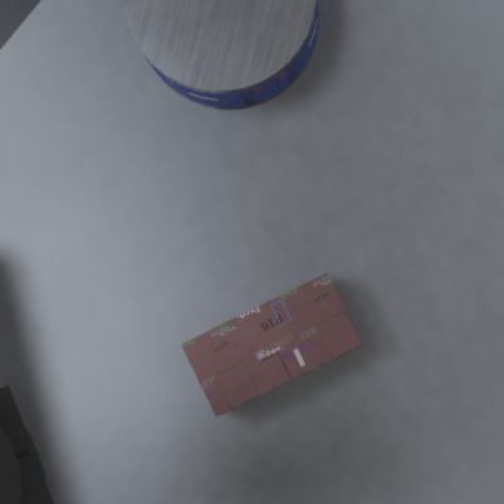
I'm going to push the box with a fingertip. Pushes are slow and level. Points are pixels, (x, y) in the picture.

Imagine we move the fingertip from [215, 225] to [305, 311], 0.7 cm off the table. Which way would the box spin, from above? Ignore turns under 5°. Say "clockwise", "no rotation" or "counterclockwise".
clockwise
